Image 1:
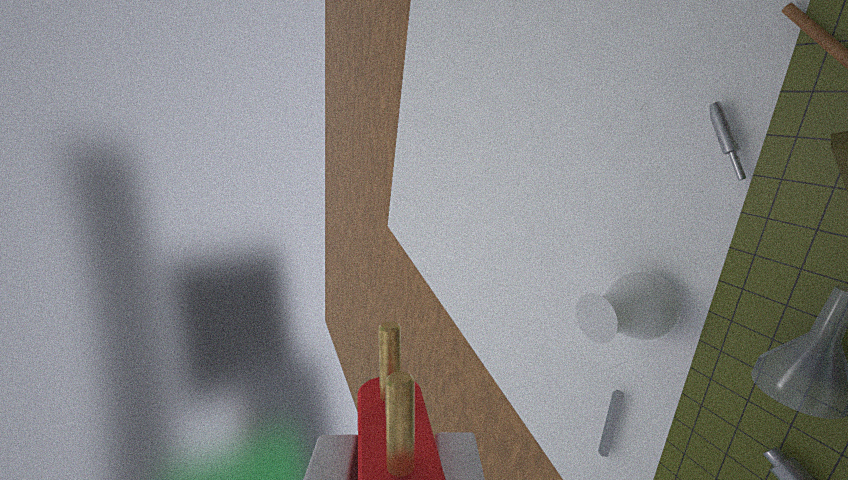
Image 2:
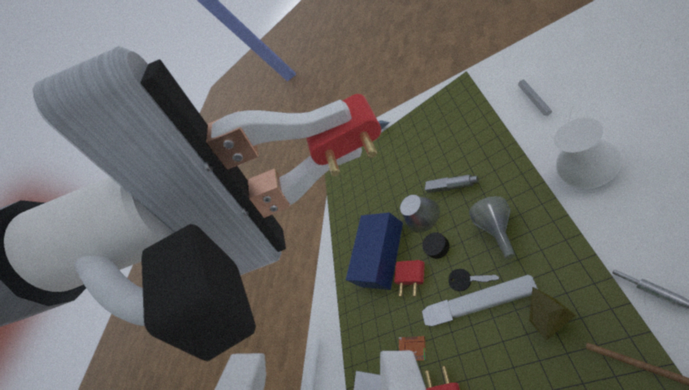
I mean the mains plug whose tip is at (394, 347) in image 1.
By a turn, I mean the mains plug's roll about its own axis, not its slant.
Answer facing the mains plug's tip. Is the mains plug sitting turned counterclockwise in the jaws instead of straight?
Yes
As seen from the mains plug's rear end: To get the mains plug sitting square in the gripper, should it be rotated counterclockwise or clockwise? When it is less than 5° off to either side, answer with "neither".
Counterclockwise
